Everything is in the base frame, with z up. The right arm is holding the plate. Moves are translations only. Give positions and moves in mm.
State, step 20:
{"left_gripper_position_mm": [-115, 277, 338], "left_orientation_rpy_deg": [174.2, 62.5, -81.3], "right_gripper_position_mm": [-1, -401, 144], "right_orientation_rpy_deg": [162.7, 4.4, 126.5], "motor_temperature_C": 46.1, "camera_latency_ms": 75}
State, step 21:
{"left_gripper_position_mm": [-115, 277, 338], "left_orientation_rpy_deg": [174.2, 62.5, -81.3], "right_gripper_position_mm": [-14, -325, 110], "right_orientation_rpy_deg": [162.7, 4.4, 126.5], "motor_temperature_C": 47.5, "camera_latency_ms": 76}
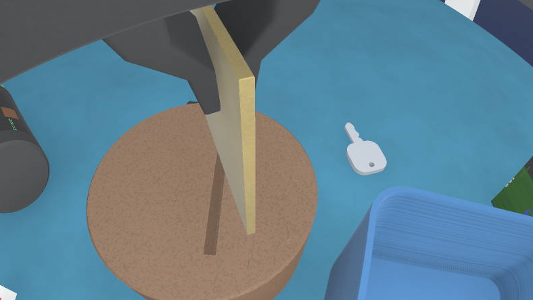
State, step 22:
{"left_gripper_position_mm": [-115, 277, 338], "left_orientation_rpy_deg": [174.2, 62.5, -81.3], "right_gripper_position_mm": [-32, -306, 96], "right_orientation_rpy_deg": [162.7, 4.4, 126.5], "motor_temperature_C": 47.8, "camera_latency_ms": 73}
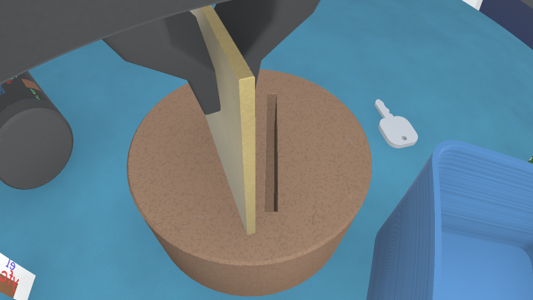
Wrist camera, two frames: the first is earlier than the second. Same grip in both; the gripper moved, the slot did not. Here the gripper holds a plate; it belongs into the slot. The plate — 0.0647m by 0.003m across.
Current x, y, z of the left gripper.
[-115, 277, 338]
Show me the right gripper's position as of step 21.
[-14, -325, 110]
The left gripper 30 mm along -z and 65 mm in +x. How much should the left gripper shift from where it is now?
[65, 0, -30]
